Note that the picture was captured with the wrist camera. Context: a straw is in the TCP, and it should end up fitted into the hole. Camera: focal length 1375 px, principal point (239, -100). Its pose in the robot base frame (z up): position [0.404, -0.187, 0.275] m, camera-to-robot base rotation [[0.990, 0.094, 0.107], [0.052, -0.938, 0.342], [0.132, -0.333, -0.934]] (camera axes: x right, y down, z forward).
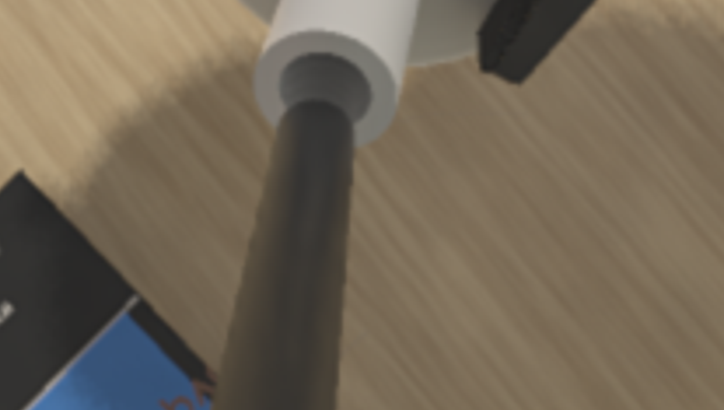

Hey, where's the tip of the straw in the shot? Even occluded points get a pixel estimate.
(315, 137)
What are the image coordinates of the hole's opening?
(324, 91)
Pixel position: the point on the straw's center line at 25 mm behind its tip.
(301, 225)
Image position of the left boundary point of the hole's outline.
(279, 78)
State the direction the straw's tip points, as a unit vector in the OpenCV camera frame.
[0.11, -0.18, 0.98]
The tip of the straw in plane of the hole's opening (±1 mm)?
No
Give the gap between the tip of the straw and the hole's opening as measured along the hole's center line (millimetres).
6.7 mm
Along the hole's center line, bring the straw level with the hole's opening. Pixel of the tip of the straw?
(325, 103)
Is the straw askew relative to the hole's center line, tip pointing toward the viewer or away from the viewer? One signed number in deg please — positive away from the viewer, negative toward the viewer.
+18.9
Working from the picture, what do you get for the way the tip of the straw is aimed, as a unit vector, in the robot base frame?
[0.19, 0.50, -0.84]
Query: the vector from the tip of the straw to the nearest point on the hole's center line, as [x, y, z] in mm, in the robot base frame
[-0.3, 1.1, 1.2]
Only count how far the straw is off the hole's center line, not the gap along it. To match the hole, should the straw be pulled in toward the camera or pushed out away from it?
Pulled in
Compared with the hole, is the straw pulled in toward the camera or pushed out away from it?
Pushed out
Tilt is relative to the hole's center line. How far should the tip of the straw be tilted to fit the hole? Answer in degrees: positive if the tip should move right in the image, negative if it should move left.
+2.4°
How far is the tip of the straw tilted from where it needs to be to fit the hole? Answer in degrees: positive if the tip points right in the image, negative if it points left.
-2.4°
